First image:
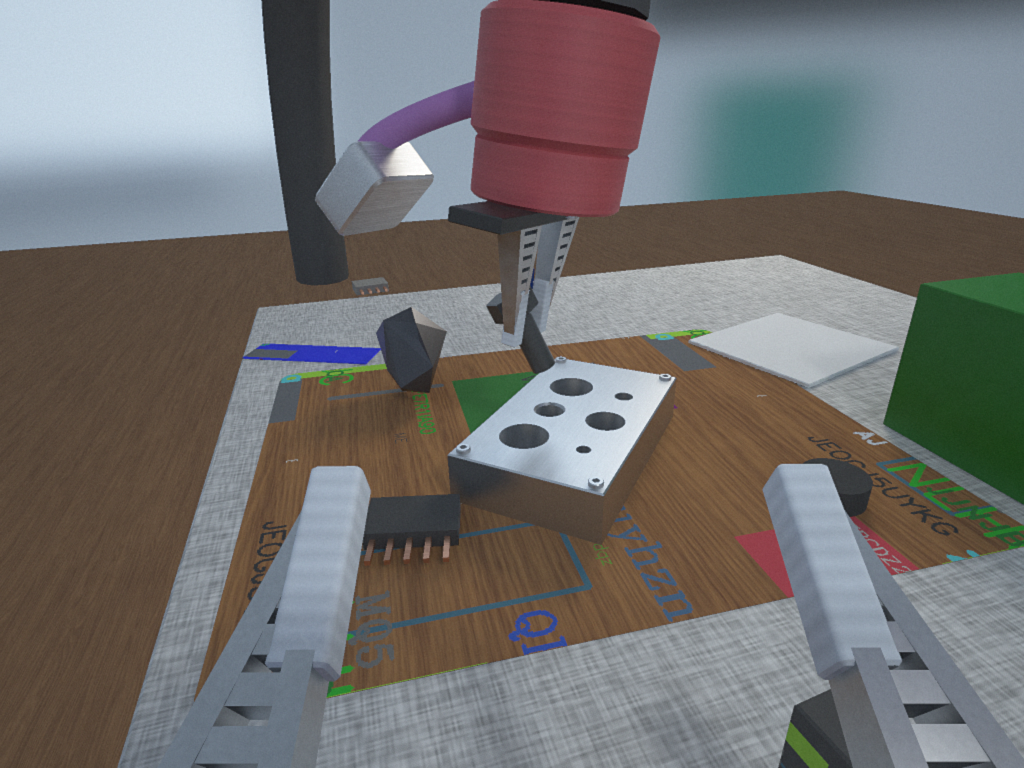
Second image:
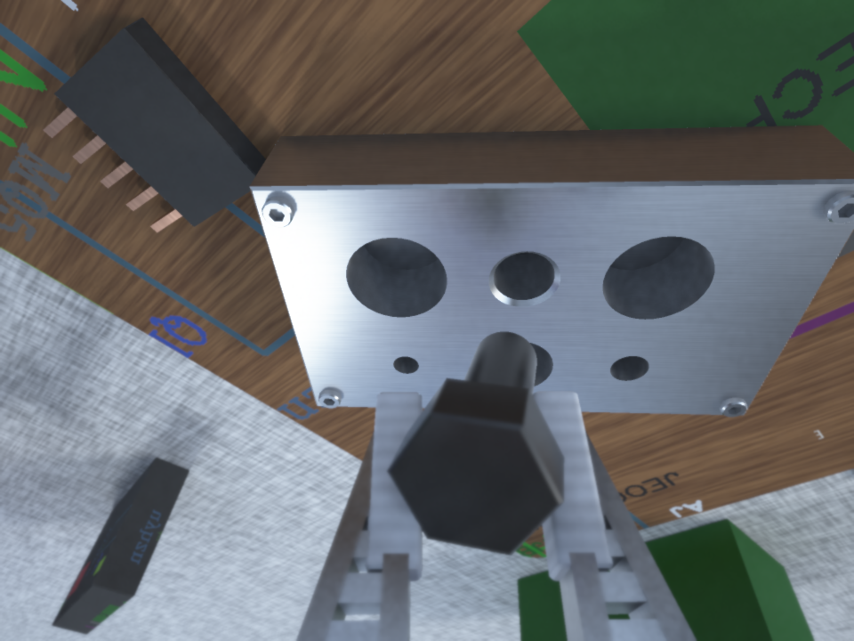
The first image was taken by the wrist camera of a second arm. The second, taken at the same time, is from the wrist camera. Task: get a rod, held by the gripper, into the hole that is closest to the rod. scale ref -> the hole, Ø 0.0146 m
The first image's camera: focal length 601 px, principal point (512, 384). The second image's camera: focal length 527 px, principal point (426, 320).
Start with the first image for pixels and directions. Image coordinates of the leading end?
(544, 366)
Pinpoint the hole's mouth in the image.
(549, 409)
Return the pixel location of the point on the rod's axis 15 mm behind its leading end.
(531, 341)
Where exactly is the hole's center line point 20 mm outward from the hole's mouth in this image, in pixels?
(549, 374)
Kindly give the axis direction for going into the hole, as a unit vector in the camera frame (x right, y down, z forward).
[0.02, 0.91, 0.42]
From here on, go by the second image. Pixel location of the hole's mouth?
(524, 280)
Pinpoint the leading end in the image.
(505, 360)
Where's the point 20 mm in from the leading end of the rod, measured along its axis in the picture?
(492, 408)
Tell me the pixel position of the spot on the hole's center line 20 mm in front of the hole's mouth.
(530, 339)
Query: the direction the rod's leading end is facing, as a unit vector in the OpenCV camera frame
[0.24, -0.33, 0.91]
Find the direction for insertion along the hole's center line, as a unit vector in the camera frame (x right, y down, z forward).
[0.07, -0.68, 0.73]
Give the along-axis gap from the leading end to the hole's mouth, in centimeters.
2.65
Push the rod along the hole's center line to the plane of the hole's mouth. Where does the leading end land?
(500, 278)
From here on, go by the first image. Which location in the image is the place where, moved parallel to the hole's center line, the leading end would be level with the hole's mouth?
(544, 413)
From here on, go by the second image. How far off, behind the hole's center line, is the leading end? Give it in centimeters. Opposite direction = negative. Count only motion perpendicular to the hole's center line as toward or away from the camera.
-0.13
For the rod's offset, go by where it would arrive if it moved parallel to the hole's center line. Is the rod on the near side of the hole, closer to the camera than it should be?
Yes
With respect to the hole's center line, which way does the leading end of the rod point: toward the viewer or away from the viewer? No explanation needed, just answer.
away
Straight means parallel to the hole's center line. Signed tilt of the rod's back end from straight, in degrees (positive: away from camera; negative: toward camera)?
-24°
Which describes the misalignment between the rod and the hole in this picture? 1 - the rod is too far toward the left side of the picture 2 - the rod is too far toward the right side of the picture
1
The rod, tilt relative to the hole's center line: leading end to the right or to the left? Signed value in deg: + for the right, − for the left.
7
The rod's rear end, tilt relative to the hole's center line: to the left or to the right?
left
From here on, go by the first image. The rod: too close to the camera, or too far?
Too close
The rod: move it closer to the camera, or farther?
Farther
